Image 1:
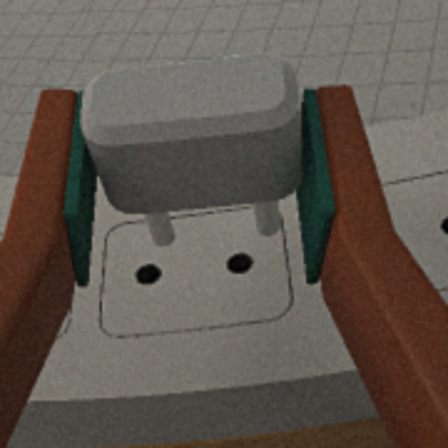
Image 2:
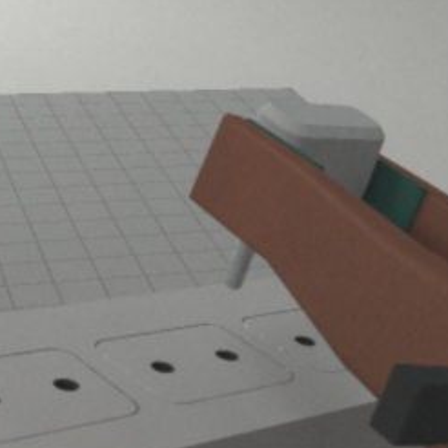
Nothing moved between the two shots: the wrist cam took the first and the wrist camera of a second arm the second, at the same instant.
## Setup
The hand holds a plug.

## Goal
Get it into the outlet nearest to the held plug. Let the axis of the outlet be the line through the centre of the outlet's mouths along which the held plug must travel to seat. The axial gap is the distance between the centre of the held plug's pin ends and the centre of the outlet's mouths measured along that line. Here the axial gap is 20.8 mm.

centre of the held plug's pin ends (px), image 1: (216, 233)
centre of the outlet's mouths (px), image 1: (193, 269)
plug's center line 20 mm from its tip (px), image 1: (203, 172)
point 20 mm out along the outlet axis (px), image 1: (176, 208)
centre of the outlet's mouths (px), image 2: (195, 361)
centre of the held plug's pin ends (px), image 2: (263, 283)
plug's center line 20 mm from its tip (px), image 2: (293, 202)
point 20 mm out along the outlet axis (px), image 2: (214, 275)
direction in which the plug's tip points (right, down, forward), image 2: [-0.34, 0.93, 0.14]
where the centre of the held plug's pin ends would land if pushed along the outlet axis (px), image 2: (243, 372)
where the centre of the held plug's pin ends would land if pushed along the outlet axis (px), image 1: (231, 296)

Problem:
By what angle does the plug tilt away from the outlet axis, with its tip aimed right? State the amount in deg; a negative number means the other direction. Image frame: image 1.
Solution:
-1

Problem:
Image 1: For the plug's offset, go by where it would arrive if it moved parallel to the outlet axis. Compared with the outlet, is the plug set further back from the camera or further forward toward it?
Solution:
Further forward

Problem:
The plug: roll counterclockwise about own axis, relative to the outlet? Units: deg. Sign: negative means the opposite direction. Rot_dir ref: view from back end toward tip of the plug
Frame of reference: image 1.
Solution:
-1

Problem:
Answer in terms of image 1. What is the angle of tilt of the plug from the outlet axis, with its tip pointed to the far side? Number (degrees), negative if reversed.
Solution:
9

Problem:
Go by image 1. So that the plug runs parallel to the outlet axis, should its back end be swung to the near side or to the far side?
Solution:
far side

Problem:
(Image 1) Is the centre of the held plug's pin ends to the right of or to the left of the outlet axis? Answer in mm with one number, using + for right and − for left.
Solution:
5.9

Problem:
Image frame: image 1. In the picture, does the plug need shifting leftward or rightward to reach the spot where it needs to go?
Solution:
It needs shifting leftward.
